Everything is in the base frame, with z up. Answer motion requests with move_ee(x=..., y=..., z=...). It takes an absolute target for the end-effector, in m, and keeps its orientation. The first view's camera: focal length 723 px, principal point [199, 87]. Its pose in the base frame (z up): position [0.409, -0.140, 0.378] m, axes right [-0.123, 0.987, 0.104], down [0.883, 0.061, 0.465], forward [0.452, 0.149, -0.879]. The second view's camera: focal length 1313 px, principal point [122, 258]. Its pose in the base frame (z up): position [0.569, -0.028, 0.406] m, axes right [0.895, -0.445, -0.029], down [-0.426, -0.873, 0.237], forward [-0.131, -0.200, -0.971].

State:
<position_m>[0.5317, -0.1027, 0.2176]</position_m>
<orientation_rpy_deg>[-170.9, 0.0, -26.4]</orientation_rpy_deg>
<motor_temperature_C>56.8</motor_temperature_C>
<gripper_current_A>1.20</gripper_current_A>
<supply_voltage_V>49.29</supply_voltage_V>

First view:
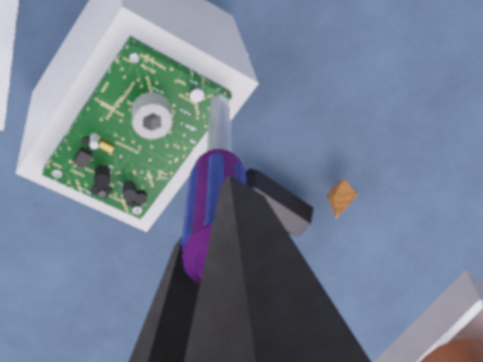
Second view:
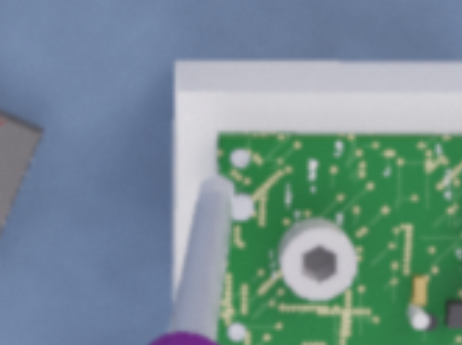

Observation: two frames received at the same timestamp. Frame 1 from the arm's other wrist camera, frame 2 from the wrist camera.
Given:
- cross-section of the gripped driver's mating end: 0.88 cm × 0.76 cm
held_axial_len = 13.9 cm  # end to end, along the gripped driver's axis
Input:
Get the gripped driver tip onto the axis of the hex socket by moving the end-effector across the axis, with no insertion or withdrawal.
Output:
move_ee(x=0.5456, y=-0.1304, z=0.2176)
